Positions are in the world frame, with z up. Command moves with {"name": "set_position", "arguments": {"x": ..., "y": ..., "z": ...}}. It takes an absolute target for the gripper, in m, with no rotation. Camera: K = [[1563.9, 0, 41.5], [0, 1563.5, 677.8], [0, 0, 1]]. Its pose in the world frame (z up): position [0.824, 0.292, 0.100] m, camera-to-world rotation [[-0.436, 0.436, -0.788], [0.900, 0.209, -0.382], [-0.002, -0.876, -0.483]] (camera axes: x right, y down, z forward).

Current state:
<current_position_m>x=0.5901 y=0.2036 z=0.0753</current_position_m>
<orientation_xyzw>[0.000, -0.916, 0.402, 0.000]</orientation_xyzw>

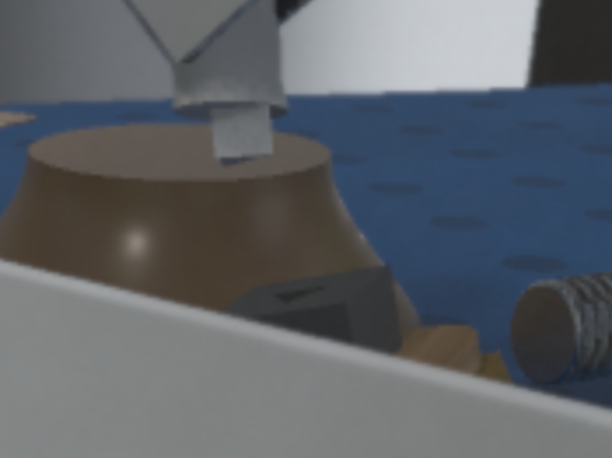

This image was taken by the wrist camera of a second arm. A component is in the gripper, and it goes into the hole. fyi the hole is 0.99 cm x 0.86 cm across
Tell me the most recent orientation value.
[0.000, -0.916, 0.402, 0.000]
